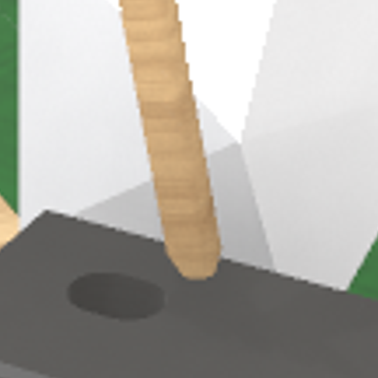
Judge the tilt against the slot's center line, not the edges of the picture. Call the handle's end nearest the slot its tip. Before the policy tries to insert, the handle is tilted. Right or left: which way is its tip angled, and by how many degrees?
Right, 12.0 degrees
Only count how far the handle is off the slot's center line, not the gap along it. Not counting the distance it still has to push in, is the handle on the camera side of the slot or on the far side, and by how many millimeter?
On the far side, 6.3 mm.
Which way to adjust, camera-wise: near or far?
Near.
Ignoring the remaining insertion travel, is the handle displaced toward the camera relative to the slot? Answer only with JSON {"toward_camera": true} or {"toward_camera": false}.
{"toward_camera": false}
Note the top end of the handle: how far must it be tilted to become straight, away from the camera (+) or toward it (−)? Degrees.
-6.4°
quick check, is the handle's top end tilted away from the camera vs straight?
yes
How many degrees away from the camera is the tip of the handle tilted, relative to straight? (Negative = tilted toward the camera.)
-6.4°
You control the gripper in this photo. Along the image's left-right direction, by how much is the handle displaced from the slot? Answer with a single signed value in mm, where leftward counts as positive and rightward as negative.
-12.8 mm
